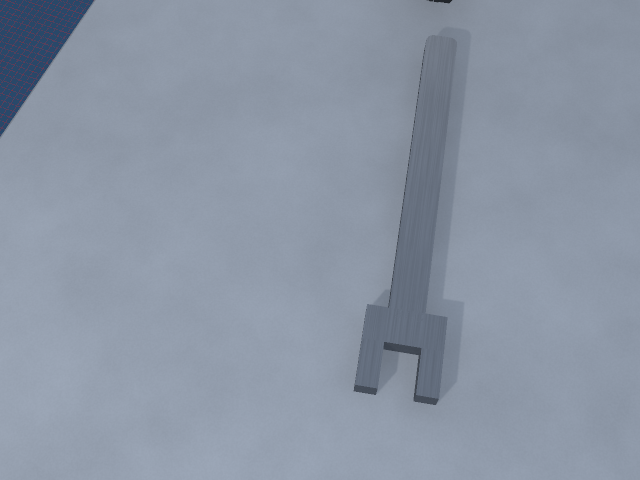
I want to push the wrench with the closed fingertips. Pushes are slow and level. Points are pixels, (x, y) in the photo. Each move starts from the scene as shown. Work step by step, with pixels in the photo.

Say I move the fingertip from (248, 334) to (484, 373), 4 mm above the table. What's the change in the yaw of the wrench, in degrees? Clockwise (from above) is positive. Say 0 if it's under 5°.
Center of mass: (418, 215)
Looking along the push, its line passes 67 mm right of the center of mass.
Pushing on the right turns it counterclockwise.
Answer: -30

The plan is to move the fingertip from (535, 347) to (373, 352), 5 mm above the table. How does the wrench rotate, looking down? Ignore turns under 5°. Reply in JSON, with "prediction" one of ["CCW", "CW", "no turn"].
Center of mass: (418, 215)
Looking along the push, its line passes 63 mm left of the center of mass.
Pushing on the left turns it clockwise.
Answer: {"prediction": "CW"}

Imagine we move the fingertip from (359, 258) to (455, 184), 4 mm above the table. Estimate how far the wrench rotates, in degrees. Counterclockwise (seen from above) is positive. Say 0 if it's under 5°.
Center of mass: (418, 215)
Looking along the push, its line passes 1 mm left of the center of mass.
That leaves almost no lever to turn it.
Answer: 0
